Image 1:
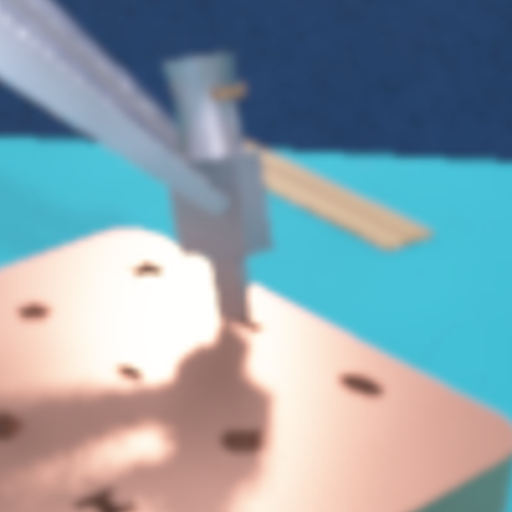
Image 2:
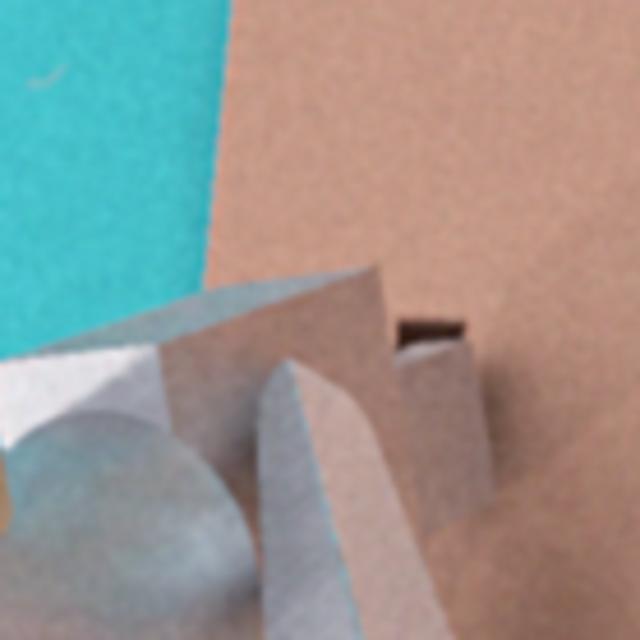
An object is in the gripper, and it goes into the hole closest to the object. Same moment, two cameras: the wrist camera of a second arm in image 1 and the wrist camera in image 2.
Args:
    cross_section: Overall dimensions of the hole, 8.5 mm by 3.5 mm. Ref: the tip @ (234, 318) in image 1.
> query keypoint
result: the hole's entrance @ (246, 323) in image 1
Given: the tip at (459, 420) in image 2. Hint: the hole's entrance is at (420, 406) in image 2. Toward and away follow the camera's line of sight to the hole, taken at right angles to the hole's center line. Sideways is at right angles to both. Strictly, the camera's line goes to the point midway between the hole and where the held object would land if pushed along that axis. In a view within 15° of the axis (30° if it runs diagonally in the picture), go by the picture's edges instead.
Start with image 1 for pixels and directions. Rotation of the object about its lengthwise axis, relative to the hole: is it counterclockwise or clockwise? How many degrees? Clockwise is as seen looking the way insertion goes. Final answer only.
8° counterclockwise

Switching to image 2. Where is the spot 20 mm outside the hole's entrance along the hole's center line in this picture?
(257, 337)

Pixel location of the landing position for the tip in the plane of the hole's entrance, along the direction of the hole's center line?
(470, 425)

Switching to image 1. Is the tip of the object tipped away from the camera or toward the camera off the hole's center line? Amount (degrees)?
17° toward

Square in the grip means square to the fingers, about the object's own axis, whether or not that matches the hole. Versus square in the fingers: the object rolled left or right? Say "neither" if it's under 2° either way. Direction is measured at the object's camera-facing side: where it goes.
Left

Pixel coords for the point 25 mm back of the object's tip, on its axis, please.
(217, 195)

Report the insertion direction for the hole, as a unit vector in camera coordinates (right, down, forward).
[-0.01, 0.83, 0.56]

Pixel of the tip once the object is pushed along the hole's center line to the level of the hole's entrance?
(234, 325)

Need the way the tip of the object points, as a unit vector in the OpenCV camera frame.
[0.15, 0.95, 0.28]

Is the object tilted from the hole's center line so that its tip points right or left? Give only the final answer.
Right

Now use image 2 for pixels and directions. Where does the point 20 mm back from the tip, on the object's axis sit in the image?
(261, 512)

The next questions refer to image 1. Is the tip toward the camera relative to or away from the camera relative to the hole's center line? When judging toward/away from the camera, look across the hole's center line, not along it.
Toward

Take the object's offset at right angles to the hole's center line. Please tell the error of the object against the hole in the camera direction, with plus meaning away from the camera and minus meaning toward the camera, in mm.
-1.3 mm

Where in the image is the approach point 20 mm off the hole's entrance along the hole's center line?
(251, 232)
